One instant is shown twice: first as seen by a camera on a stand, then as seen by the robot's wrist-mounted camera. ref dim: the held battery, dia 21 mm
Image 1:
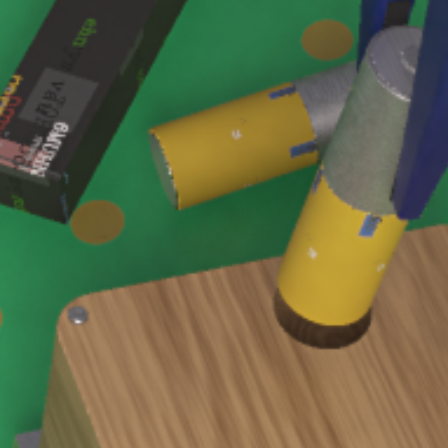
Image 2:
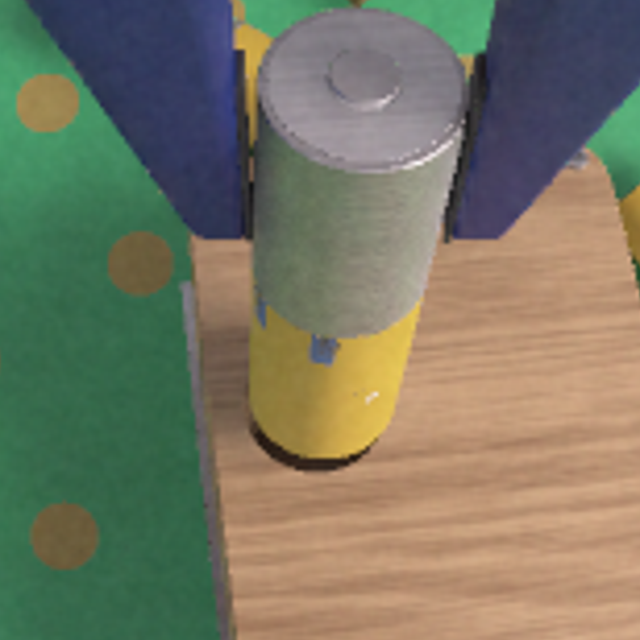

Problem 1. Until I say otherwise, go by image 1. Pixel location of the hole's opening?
(322, 308)

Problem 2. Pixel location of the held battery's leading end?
(324, 287)

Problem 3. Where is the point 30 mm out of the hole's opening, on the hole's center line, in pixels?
(346, 220)

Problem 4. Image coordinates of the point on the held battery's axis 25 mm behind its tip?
(356, 212)

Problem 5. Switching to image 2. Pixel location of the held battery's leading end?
(322, 393)

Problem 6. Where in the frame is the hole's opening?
(315, 404)

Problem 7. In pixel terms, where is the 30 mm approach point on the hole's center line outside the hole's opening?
(329, 328)

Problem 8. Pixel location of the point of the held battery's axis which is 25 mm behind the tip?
(334, 308)

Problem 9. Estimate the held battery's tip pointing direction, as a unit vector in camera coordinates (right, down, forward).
[-0.04, 0.46, 0.89]

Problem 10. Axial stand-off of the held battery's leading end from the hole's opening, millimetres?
8.3 mm

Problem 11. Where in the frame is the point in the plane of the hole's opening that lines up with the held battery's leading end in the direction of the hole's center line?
(318, 411)

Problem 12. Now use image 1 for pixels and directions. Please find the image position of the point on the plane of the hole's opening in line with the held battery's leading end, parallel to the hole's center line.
(318, 311)

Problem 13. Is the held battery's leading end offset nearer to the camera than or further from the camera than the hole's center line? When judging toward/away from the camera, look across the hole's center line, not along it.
Nearer

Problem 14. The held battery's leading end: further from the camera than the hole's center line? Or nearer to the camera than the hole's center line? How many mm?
1.0 mm nearer

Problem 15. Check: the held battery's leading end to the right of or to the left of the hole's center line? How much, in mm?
0.8 mm left

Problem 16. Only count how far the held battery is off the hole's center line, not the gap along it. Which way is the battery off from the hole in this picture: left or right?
left

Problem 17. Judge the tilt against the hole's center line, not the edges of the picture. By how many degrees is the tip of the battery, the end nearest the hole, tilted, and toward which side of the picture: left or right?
5° to the left

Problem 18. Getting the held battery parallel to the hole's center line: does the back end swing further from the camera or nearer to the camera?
Nearer

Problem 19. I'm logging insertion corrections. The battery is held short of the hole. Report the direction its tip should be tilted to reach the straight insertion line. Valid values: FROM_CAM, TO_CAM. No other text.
FROM_CAM

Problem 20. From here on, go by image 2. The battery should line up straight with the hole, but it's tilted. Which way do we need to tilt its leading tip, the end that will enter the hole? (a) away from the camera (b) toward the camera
a
